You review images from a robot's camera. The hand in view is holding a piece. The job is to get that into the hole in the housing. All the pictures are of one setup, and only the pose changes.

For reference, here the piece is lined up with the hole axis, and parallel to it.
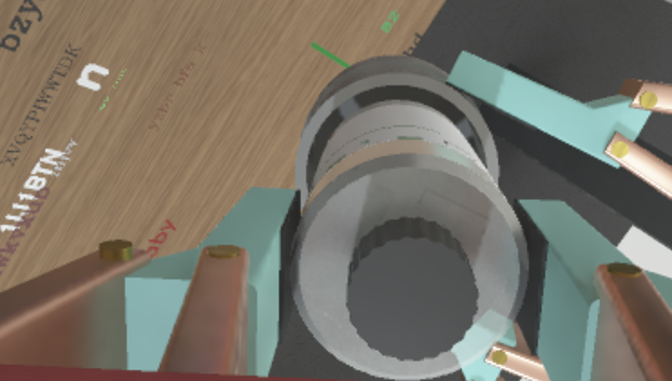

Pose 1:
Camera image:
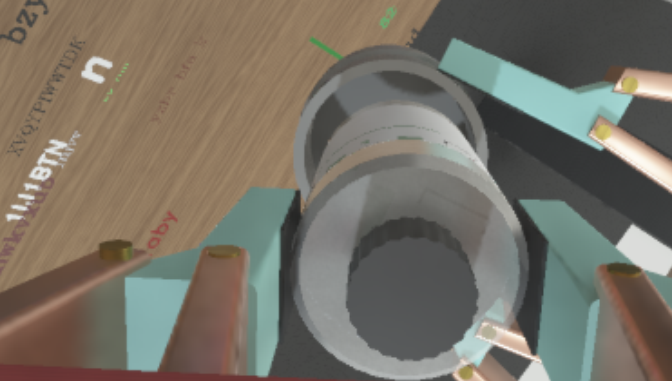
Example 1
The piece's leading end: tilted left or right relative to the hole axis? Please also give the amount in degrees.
0°

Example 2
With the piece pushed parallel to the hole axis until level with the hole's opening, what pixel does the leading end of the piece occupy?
(395, 167)

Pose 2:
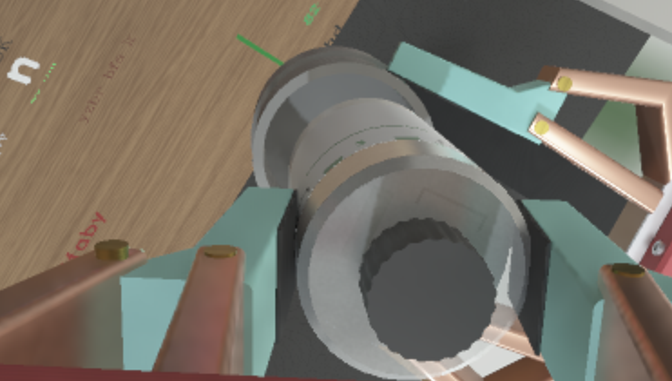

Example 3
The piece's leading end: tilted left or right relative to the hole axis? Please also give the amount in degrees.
0°

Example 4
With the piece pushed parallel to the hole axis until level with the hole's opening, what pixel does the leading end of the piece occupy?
(357, 156)

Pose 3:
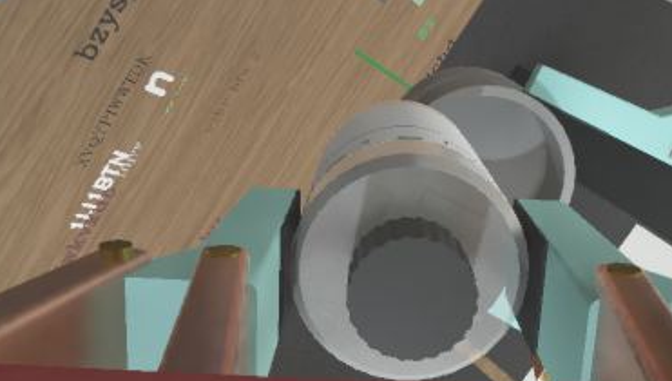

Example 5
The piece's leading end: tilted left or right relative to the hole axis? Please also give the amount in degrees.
0°

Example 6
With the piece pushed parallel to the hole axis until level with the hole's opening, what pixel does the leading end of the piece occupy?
(394, 158)

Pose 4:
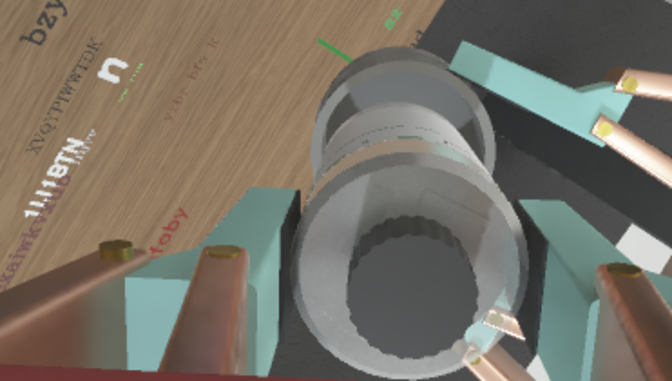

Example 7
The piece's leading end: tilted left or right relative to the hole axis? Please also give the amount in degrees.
0°

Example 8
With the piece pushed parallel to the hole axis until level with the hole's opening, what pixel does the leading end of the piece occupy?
(394, 161)

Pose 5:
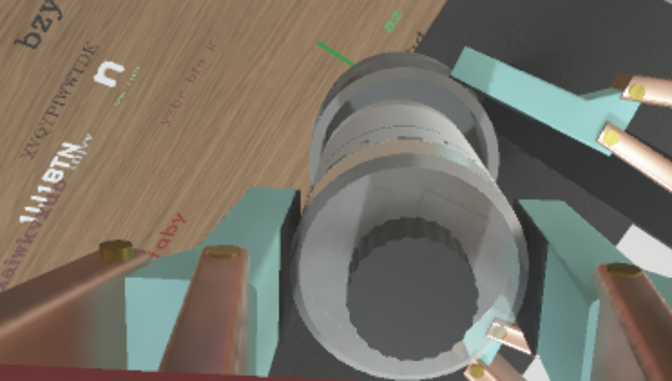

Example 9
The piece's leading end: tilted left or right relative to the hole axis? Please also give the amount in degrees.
0°

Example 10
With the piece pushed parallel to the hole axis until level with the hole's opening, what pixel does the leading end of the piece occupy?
(394, 163)

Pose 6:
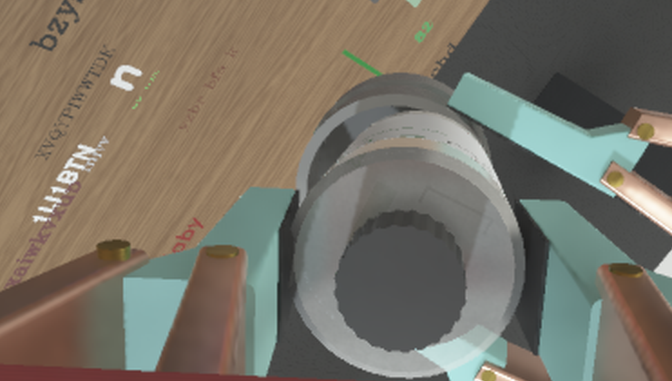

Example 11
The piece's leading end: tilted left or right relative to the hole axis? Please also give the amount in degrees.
right, 1°

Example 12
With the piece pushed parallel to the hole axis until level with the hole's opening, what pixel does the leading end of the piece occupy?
(416, 184)

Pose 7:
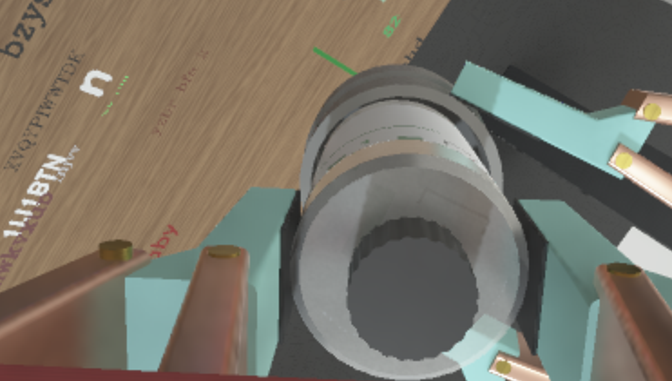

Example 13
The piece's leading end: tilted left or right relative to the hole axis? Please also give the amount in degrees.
0°

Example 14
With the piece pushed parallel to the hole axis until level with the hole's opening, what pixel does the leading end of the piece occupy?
(395, 175)
